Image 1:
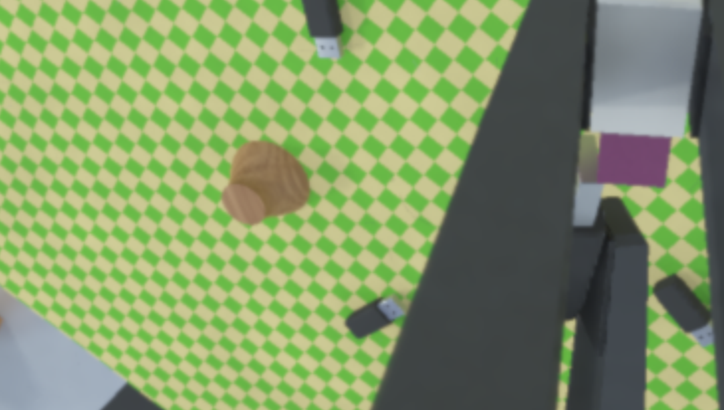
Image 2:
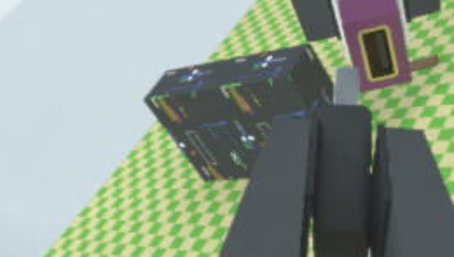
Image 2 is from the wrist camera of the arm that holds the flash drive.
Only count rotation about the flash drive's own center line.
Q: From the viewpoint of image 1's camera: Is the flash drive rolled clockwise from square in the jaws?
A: yes
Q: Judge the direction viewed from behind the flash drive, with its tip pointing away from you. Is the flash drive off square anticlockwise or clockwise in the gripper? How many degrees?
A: 5 degrees anticlockwise
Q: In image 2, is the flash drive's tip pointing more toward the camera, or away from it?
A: away
